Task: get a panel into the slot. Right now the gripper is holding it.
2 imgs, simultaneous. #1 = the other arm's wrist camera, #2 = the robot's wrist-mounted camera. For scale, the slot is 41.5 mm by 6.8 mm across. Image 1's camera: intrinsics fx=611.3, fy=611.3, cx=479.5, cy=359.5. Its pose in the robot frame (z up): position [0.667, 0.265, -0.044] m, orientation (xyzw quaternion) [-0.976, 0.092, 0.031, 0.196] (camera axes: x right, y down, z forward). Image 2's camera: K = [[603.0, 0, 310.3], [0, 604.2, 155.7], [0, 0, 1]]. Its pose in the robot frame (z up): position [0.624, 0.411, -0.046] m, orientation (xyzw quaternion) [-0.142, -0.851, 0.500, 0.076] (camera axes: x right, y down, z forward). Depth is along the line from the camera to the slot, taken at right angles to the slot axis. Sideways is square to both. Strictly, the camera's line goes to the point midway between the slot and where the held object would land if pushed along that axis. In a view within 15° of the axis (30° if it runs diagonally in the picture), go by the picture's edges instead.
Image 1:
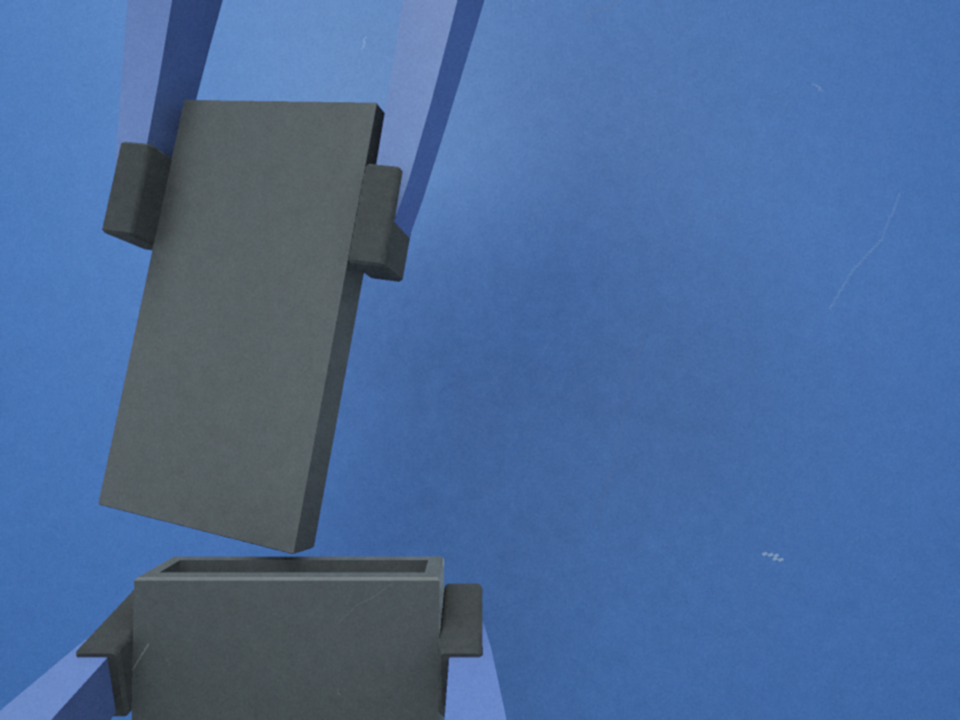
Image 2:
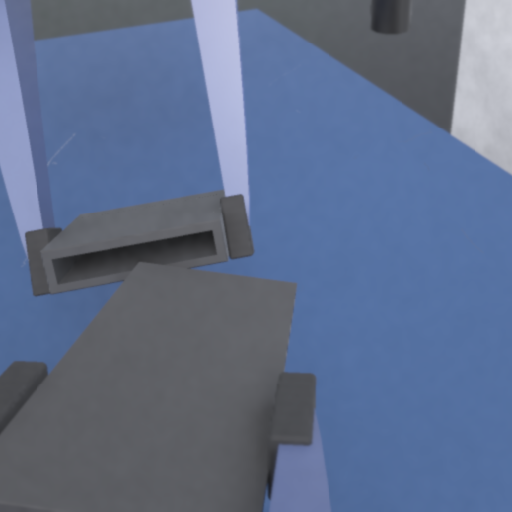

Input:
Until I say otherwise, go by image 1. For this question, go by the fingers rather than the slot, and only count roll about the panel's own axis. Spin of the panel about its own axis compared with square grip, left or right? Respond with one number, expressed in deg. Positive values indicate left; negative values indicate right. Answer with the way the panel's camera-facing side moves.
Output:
5.9
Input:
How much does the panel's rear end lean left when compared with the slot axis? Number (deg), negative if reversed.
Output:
-9.7
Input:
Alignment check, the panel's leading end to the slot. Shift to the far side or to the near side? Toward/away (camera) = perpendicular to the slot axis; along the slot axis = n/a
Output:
near side
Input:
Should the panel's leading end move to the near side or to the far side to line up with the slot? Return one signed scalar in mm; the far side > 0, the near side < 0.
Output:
-16.0
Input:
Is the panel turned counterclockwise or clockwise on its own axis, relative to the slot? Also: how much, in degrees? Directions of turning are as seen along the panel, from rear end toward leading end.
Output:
clockwise, 15.8 degrees
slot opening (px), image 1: (298, 566)
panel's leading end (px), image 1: (203, 525)
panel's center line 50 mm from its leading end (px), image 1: (257, 253)
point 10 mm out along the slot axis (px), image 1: (298, 503)
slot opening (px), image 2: (135, 257)
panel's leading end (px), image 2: (217, 283)
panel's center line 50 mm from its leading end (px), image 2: (162, 404)
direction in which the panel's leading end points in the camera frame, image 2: [0.04, -0.23, 0.97]
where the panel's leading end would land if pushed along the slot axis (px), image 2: (217, 277)
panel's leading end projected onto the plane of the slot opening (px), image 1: (202, 549)
